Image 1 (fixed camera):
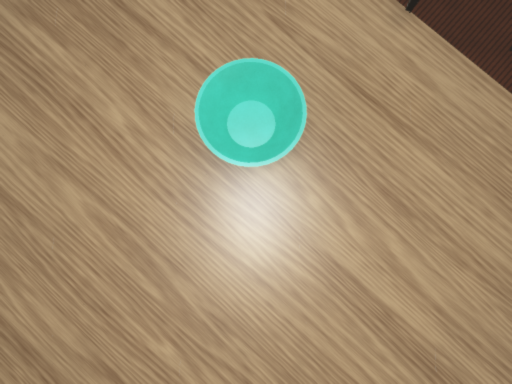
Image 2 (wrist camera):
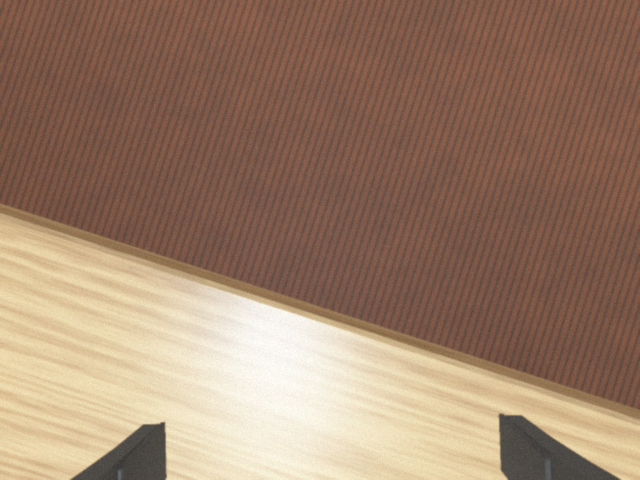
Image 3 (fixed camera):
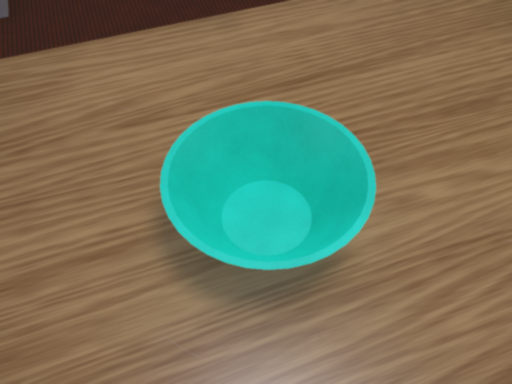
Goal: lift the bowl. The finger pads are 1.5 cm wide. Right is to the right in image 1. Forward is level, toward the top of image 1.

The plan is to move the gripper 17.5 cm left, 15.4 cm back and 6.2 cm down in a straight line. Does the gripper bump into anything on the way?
Yes.
